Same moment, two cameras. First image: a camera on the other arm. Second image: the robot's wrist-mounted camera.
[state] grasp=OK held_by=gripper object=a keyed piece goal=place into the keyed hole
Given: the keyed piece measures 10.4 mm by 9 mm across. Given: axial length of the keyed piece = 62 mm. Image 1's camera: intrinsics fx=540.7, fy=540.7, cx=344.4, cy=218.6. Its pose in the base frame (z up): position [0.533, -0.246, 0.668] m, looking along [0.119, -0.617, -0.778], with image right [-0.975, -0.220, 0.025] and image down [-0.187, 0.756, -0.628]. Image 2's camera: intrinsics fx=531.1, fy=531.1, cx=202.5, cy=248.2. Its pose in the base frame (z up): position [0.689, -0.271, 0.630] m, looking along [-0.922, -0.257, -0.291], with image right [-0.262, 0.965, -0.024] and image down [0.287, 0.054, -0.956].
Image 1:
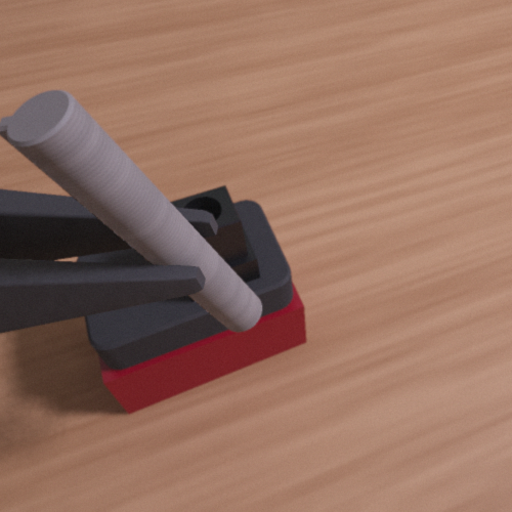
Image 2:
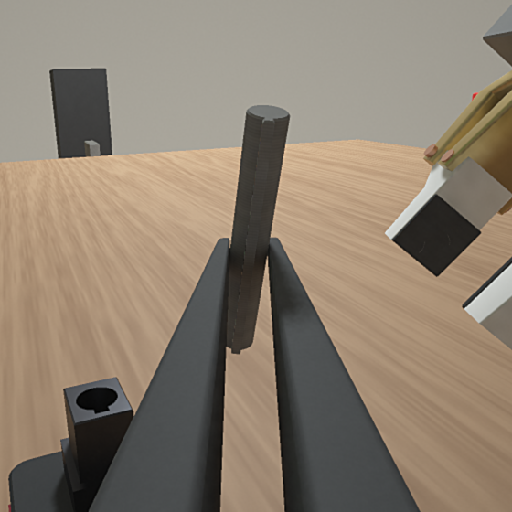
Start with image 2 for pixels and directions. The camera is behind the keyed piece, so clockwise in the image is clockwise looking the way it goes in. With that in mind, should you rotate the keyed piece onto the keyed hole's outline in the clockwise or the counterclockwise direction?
Rotate it in the counterclockwise direction.

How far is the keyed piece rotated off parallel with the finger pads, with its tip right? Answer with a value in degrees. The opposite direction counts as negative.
-7

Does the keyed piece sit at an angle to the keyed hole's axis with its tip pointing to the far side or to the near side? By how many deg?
far side, 16°

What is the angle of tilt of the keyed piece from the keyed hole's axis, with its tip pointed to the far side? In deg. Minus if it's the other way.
16

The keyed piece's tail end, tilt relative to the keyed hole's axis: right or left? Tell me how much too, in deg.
right, 4°

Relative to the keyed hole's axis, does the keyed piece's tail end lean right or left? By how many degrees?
right, 4°

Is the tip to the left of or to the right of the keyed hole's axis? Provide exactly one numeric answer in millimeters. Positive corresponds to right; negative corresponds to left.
36.2

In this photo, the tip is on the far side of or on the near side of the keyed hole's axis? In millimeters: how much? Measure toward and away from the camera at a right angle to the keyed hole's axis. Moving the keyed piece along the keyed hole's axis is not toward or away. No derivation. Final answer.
far side, 11.3 mm
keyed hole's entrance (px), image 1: [202, 211]
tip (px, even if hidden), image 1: [243, 312]
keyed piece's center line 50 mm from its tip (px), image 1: [99, 174]
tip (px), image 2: [236, 339]
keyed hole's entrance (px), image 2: [96, 398]
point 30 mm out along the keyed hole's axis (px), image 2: [86, 283]
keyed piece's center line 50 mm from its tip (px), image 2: [260, 165]
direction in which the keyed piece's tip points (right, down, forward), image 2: [-0.07, 0.84, 0.54]
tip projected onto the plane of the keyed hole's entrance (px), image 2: [236, 365]
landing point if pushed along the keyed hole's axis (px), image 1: [247, 330]
